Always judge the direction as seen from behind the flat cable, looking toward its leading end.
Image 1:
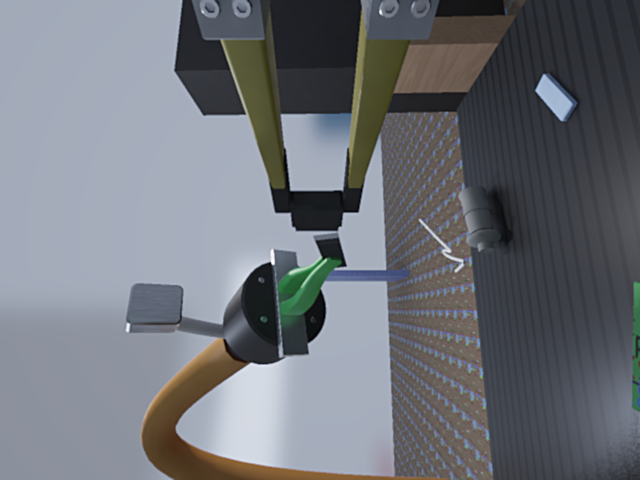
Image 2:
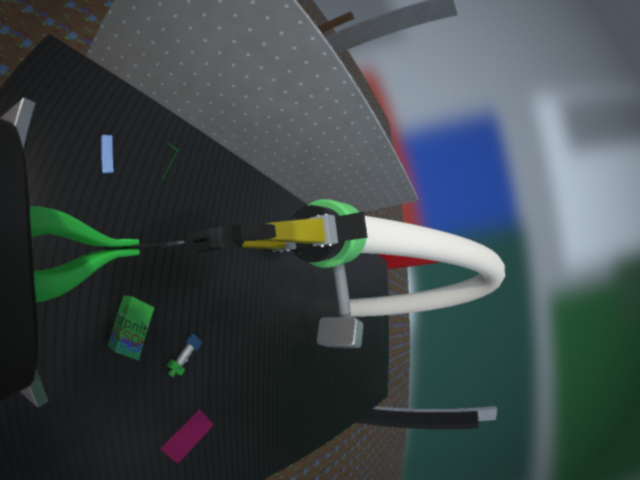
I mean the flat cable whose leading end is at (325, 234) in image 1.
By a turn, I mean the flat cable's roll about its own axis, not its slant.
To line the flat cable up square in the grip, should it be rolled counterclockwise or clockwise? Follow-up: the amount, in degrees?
clockwise, 7°

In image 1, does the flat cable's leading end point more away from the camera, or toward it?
toward

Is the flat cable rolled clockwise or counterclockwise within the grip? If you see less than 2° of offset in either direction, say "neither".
counterclockwise
